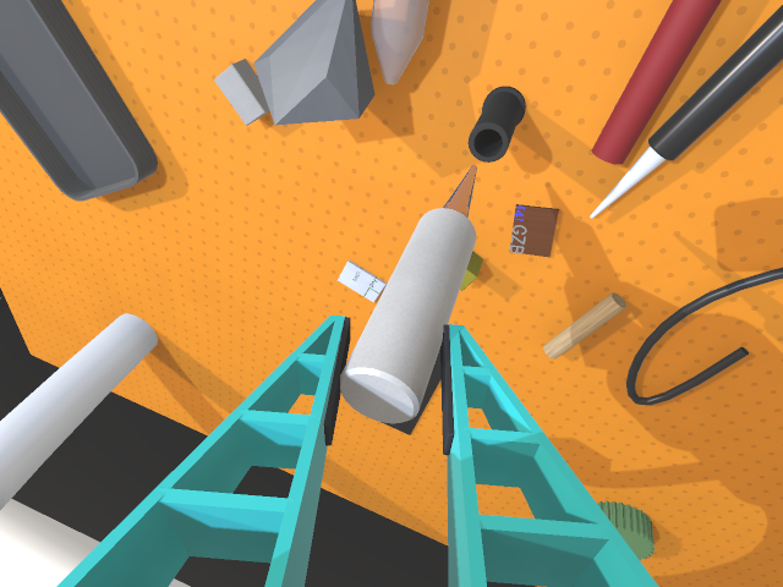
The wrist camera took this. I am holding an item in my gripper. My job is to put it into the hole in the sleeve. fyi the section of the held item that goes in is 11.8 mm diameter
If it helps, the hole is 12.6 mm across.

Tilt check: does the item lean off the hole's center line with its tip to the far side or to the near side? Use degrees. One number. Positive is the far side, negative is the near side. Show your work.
If it were straight, the item would be seen about 25° from end-on
It's seen about 29° from end-on
Its rear end leans 29 - 25 = 4° to the far side, so its tip points to the near side
Answer: -4
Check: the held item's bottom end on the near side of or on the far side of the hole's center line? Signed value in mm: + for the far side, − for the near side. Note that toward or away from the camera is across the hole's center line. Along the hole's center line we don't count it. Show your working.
Tip at [474, 167], hole at [488, 143]
Gap along the axis ≈ 26.0 mm
Pushed straight in, it lands at [485, 144]
Its miss has a component of 2.0 px to the far side
Scale that way ≈ 2.23 px/mm
Offset = 2.0 / 2.23 = 0.9 mm
Answer: 0.9
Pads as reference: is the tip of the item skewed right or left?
right
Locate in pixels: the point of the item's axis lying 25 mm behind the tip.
[461, 199]
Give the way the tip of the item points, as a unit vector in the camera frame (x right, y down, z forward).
[0.32, -0.65, 0.69]
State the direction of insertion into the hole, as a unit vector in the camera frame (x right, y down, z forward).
[0.32, -0.60, 0.74]
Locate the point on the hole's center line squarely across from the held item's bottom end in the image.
[477, 166]
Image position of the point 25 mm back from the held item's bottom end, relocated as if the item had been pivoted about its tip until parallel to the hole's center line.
[461, 195]
